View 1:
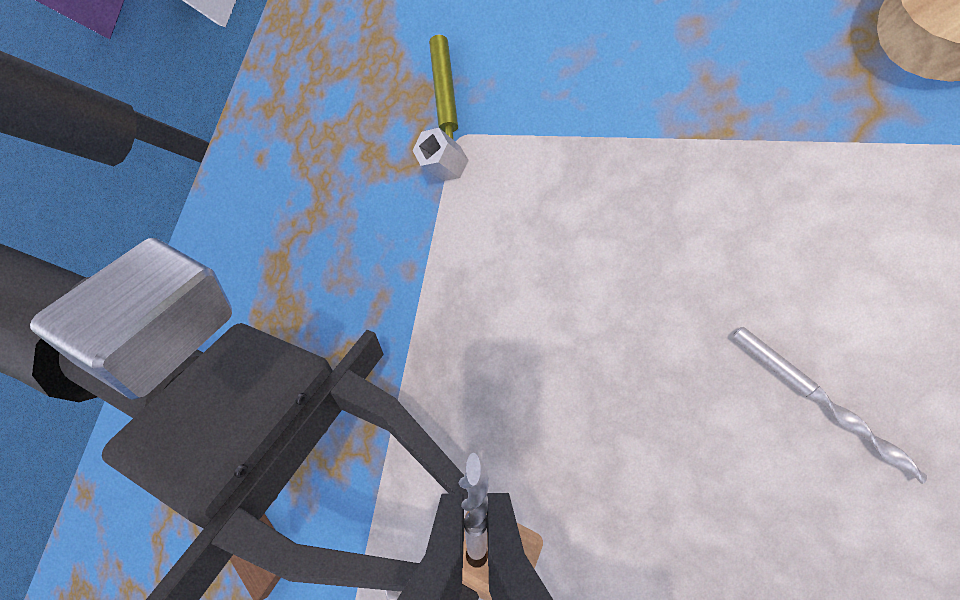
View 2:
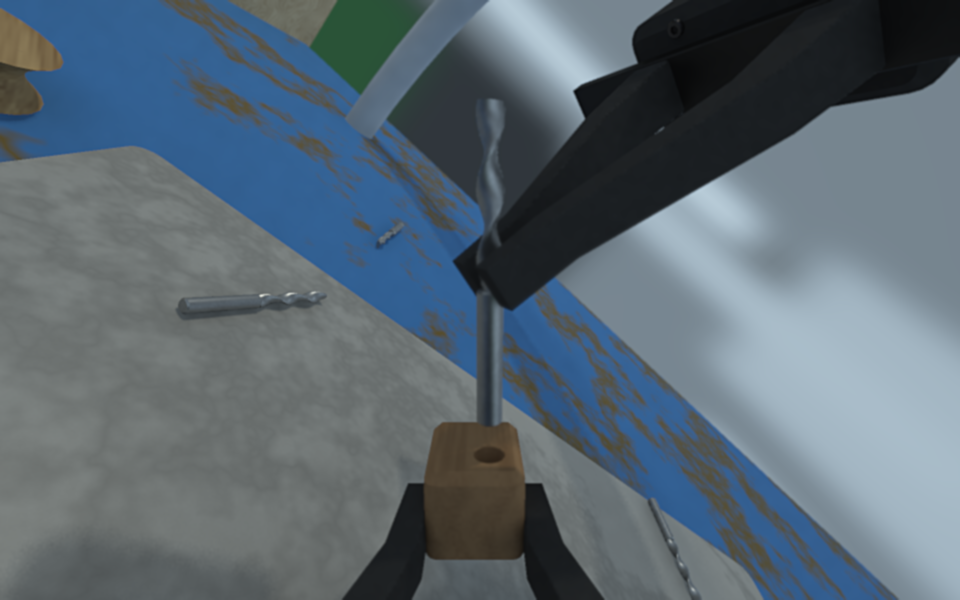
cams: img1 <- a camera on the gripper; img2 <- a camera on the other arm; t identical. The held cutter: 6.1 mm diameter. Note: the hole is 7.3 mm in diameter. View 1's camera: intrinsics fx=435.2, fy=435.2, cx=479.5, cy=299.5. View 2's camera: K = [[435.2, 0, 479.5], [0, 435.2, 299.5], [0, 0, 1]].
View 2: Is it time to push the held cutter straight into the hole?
Yes. It's lined up and straight, so guide it straight in.
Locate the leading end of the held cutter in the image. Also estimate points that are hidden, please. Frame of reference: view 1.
[476, 548]
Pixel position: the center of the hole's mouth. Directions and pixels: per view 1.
[476, 554]
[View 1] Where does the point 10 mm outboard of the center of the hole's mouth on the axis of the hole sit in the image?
[476, 547]
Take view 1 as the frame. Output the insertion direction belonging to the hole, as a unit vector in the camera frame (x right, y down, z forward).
[0.00, 0.65, 0.76]
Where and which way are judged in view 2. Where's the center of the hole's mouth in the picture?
[489, 454]
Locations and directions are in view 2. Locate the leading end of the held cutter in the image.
[489, 422]
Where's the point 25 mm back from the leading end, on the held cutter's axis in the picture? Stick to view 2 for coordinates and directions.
[489, 319]
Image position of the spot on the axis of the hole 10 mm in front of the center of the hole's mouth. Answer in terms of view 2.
[489, 415]
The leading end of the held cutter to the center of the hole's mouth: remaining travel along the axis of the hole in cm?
0.84 cm
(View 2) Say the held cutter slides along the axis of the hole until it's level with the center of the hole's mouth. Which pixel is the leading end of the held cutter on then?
[489, 454]
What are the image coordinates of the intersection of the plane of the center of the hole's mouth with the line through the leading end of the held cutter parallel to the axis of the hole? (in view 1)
[476, 554]
